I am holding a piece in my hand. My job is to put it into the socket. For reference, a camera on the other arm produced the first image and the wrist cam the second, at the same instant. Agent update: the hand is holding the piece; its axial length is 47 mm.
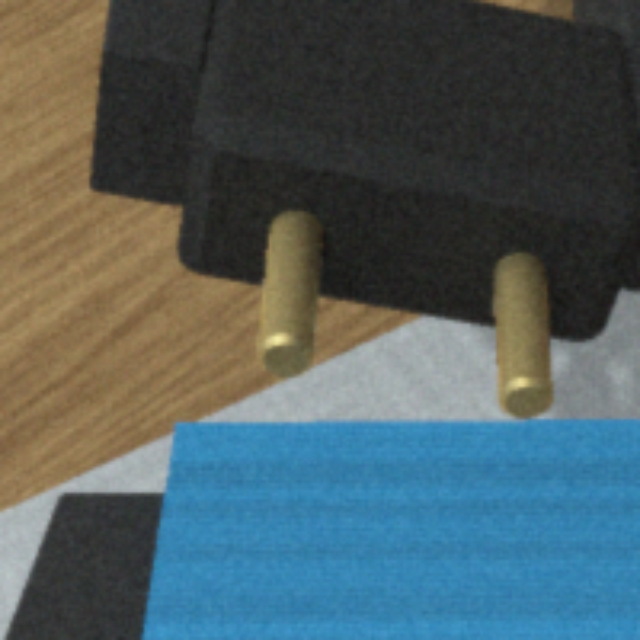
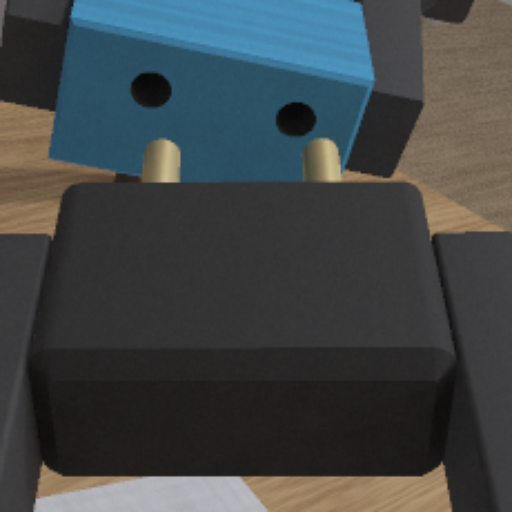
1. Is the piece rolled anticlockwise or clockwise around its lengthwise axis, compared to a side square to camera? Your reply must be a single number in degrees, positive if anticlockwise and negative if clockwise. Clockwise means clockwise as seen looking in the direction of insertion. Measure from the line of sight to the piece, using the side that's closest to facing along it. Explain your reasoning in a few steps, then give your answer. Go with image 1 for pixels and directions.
Across its leading end, its midline runs from (257, 356) to (551, 407)
Square to the camera, that would run from (256, 378) to (556, 385)
So it's rolled about 11° anticlockwise
So: 11

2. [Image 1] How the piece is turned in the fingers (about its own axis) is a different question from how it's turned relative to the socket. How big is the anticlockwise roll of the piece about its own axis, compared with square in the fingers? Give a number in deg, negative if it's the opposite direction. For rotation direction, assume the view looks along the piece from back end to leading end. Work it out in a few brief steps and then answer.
Across its leading end, its midline runs from (257, 356) to (551, 407)
Square in the fingers, that would run from (257, 356) to (551, 407)
So it's rolled about 0°
So: 0

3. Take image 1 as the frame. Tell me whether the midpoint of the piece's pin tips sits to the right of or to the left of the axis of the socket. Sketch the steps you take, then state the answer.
Leading end at (406, 382), socket at (434, 489)
Gap along the axis ≈ 11.2 mm
Pushed straight in, it lands at (404, 484)
Its miss has a component of 29.4 px to the left
Scale that way ≈ 13.73 px/mm
Offset = 29.4 / 13.73 = 2.1 mm
So: left

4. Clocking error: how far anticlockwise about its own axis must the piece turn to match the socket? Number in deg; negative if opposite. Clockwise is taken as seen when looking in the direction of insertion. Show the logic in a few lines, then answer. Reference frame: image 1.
Across its leading end, its midline runs from (257, 356) to (551, 407)
Matched to the socket, that would run from (256, 383) to (557, 381)
So it's rolled about 13° anticlockwise
So: -13
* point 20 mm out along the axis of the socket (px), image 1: (434, 314)
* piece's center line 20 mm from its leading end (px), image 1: (410, 225)
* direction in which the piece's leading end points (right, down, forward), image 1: [0.00, 0.74, -0.67]
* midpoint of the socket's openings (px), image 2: (223, 105)
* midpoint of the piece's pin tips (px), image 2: (241, 152)
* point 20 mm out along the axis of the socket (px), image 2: (222, 193)
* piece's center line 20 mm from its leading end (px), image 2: (241, 252)
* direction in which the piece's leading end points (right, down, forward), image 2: [0.01, -0.63, 0.78]
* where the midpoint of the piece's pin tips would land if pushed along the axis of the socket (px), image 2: (241, 105)
